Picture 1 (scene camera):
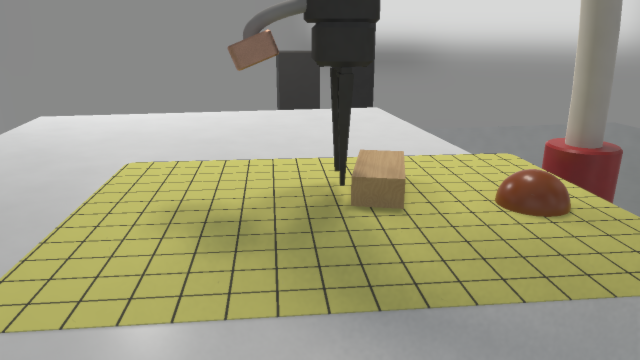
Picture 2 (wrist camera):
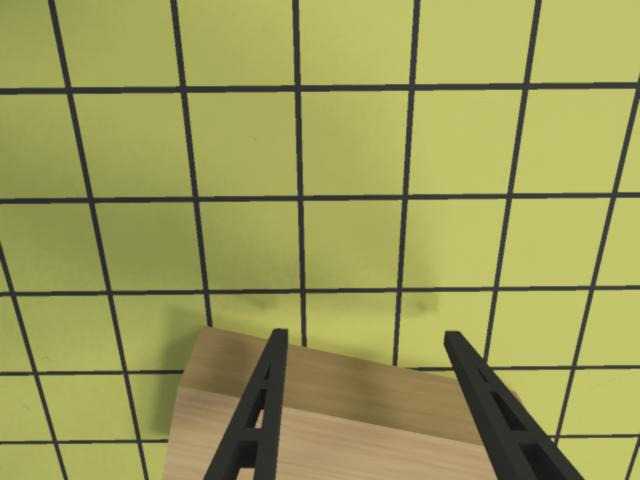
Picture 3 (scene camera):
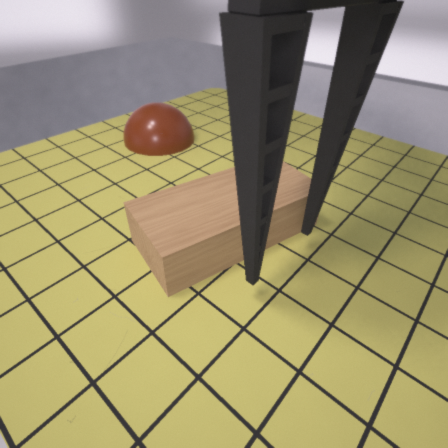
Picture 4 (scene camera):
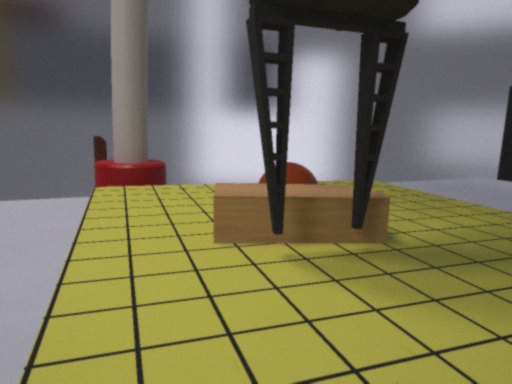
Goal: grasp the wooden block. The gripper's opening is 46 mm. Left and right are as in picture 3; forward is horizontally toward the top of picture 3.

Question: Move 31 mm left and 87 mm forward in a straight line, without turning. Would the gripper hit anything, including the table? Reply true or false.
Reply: true
